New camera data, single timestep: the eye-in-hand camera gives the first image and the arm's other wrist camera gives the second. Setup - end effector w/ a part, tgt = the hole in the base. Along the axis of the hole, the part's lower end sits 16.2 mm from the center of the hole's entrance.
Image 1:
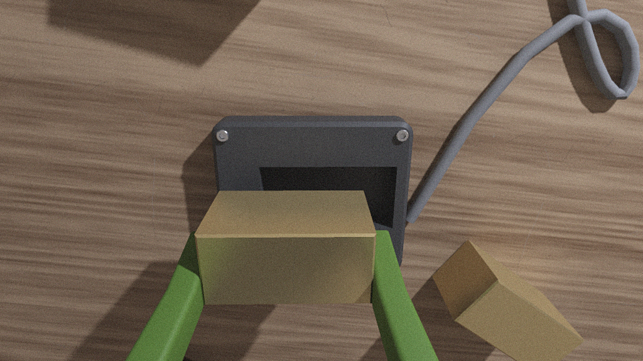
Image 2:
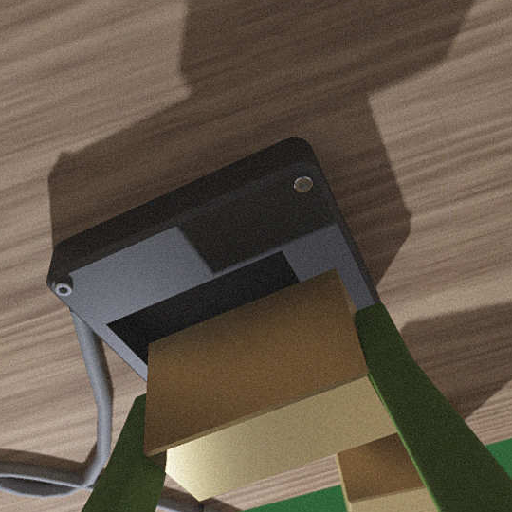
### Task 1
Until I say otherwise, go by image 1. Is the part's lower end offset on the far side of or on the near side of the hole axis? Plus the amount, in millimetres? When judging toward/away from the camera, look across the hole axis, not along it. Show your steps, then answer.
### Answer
Image 1: leading end at (292, 220), hole at (328, 198)
Image 2: leading end at (259, 333), hole at (214, 317)
Let g be the gap along the axis, d the offset away from image 1's camera, and s the offset to the right in image 1
s ≈ -15.4 mm
In image 1 it looks 7.7 mm out along the axis: 0.4 g + 0.91 d + 0.1 s = 7.7
In image 2 it looks 5.9 mm out along the axis: 0.73 g - 0.62 d + 0.27 s = 5.9
Solving: g = 16.3 mm, d = 3.0 mm
So: far side, 3.0 mm
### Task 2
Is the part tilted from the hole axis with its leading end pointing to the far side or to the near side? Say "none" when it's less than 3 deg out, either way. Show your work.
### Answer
If it were straight, the part would be seen about 27° from end-on
It's seen about 28° from end-on
Its rear end leans 28 - 27 = 1° to the far side, so its leading end points to the near side
So: none
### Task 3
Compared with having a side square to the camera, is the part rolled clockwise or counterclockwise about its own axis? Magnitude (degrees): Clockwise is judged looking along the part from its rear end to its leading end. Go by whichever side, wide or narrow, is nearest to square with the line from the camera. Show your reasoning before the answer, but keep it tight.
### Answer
Across its leading end, its midline runs from (224, 220) to (359, 219)
Square to the camera, that would run from (224, 213) to (359, 227)
So it's rolled about 7° counterclockwise
So: counterclockwise, 7 deg
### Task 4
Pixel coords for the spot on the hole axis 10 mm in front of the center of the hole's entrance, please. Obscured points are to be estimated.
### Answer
(328, 207)
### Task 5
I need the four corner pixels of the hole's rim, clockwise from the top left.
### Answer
(259, 167), (397, 166), (392, 228), (262, 229)
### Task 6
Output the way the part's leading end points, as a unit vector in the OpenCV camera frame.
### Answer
[-0.02, -0.37, 0.93]
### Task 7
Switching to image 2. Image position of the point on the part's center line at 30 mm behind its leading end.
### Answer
(272, 421)
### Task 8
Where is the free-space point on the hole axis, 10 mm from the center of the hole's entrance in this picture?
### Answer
(215, 341)
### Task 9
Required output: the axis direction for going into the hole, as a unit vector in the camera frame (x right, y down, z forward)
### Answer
[-0.13, -0.64, 0.76]
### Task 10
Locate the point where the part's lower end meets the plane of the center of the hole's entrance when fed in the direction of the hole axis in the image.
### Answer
(253, 294)
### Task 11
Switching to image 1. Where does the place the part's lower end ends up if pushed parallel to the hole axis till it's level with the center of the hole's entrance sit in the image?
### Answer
(294, 204)
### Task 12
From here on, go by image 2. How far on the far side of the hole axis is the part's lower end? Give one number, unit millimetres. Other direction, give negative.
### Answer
-8.2
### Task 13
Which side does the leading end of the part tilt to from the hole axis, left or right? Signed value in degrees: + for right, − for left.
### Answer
0
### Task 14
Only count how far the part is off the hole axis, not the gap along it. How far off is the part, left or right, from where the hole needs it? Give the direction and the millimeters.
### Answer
13.4 mm right
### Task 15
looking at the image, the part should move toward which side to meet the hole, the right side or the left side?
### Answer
the left side
